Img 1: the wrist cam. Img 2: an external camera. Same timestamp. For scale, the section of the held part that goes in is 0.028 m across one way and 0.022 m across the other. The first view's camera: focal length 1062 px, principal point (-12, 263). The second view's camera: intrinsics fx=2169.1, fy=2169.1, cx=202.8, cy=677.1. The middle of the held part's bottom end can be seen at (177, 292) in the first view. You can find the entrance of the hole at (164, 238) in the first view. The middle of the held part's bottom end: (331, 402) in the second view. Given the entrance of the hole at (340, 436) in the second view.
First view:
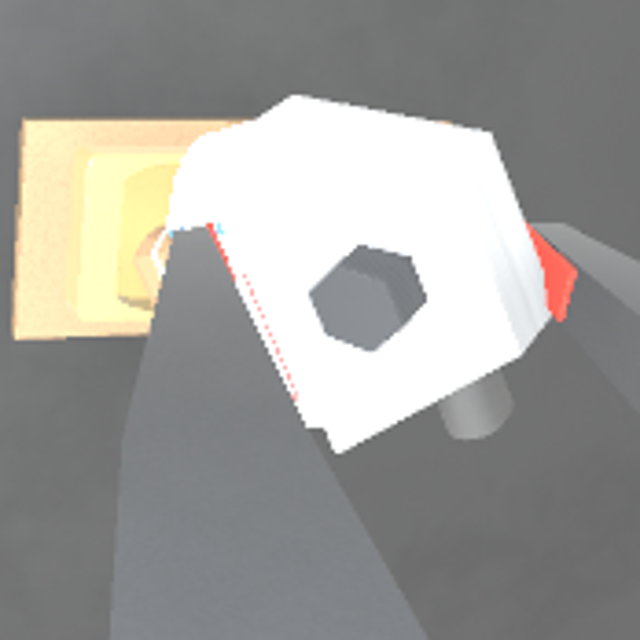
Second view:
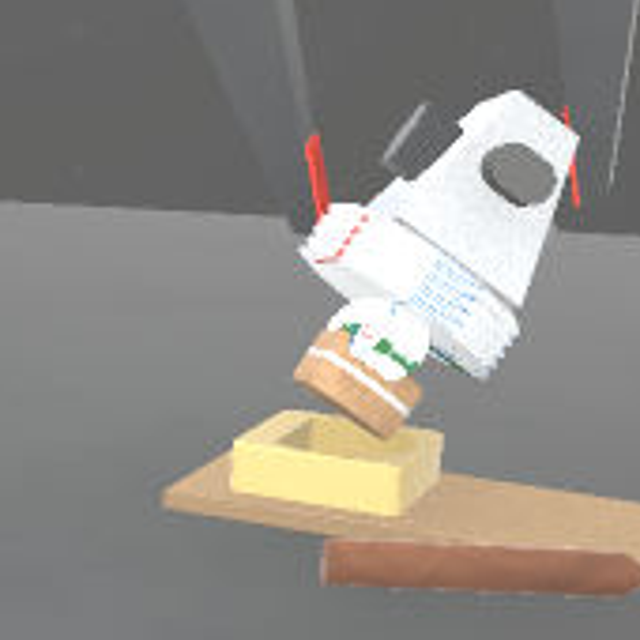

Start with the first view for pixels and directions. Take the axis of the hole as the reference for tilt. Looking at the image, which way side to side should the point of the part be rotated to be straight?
Right
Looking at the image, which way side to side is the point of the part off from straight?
Left
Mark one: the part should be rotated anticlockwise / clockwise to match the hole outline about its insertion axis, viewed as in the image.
clockwise
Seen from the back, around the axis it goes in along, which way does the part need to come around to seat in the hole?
Clockwise
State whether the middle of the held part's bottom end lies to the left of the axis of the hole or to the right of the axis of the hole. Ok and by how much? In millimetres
left, 0.5 mm
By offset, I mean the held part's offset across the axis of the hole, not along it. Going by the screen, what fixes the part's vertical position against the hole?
Bring it higher
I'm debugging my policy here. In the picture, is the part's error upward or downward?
Downward
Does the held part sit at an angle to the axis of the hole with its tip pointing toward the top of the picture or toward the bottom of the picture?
down
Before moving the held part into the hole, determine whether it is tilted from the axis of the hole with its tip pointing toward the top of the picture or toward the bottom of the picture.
down
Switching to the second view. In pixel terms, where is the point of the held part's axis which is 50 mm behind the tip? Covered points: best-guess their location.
(477, 192)
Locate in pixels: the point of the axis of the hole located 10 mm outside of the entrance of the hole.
(344, 388)
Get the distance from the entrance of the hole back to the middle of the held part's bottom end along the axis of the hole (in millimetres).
8.7 mm
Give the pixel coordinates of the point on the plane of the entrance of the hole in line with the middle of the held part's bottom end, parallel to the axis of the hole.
(327, 445)
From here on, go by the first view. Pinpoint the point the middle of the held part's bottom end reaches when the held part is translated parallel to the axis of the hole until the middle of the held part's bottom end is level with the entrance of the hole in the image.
(160, 279)
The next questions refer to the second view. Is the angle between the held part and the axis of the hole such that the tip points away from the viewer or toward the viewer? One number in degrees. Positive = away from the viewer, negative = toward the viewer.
-17
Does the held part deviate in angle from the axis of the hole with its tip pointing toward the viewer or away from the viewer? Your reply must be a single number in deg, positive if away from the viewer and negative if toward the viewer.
-17
